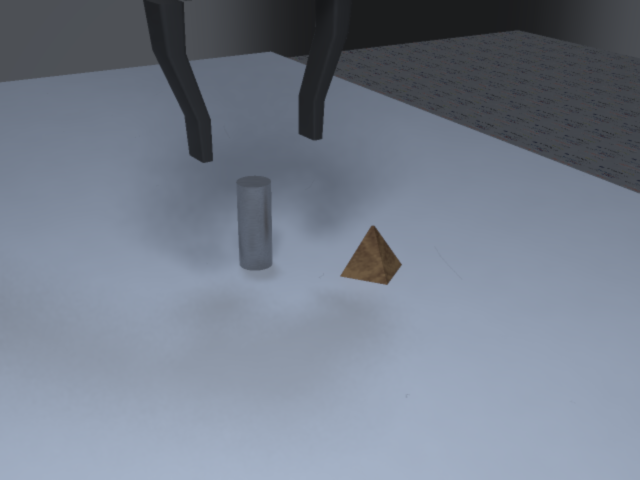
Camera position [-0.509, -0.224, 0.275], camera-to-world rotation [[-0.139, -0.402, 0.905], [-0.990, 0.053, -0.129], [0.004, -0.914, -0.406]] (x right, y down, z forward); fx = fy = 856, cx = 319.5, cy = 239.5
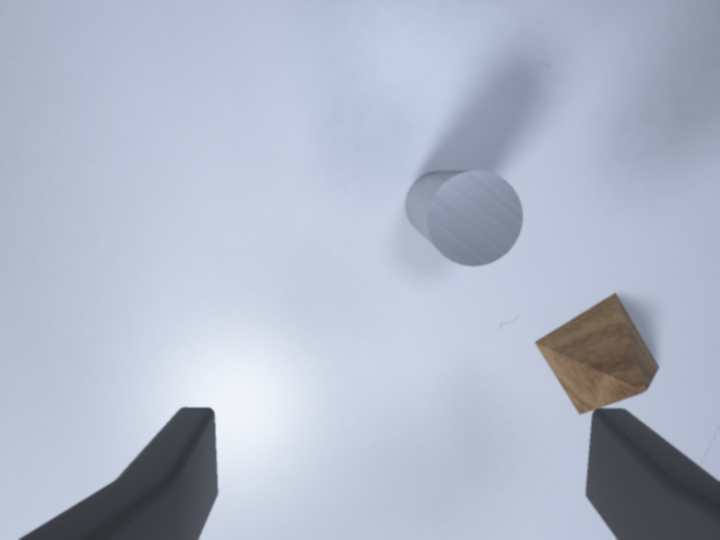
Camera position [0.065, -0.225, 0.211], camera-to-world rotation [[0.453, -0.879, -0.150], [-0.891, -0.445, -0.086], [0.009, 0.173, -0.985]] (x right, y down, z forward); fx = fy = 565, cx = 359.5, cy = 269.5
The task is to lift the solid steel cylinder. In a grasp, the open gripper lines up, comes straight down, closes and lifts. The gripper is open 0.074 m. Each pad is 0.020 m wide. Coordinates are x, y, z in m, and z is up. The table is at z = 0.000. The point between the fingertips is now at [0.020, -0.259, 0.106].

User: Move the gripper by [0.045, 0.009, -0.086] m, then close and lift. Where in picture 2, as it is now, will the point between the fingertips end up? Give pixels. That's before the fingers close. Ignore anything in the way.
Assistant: [420, 206]

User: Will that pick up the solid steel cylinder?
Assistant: Yes

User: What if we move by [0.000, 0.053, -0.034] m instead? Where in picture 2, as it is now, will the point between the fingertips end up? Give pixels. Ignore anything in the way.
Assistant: [205, 299]

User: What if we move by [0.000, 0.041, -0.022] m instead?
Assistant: [239, 333]
